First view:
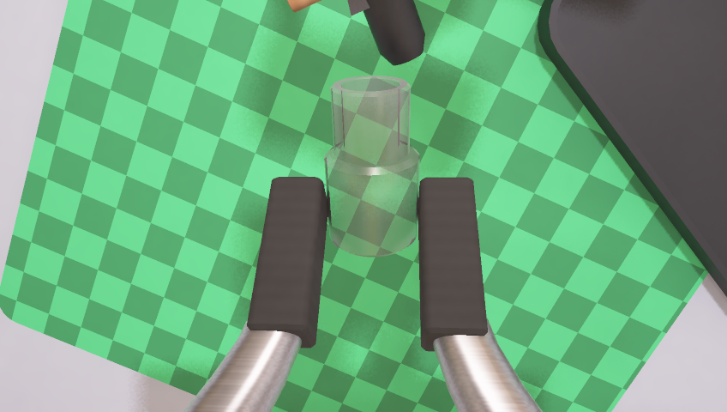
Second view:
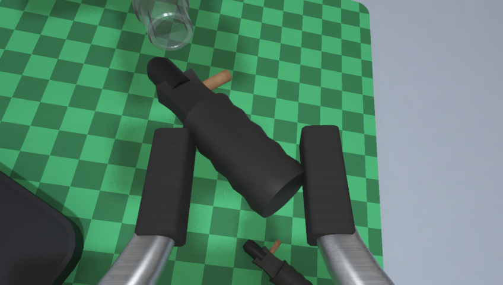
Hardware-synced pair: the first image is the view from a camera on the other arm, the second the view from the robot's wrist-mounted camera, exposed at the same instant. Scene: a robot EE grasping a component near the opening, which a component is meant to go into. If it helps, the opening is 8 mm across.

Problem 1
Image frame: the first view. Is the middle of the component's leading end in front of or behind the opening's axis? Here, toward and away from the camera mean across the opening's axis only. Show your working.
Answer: The first view: tip at [407, 58], opening at [370, 83]
The second view: tip at [155, 65], opening at [171, 33]
Let g be the gap along the axis, d the offset away from the first view's camera, and s the offset to the right in the first view
s ≈ 5.2 mm
In the first view it looks 3.5 mm out along the axis: 0.97 g + 0.23 d - 0.01 s = 3.5
In the second view it looks 5.9 mm out along the axis: 0.63 g + 0.77 d - 0.14 s = 5.9
Solving: g = 2.0 mm, d = 7.0 mm
So: behind

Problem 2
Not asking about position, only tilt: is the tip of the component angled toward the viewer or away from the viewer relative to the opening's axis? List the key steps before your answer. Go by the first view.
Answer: If it were straight, the component would be seen about 80° from end-on
It's seen about 78° from end-on
Its rear end leans 80 - 78 = 2° toward the viewer, so its tip points away from the viewer
So: away

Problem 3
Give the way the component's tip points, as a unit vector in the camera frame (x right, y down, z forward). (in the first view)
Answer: [0.39, 0.81, 0.43]

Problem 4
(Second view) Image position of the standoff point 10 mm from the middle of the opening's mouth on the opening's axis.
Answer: [181, 61]

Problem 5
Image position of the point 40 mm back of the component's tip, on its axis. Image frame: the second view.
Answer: [263, 173]

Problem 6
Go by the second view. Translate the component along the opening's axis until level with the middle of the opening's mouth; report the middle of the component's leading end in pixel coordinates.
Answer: [153, 59]

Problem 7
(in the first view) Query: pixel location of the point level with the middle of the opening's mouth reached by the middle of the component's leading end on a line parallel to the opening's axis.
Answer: [407, 72]
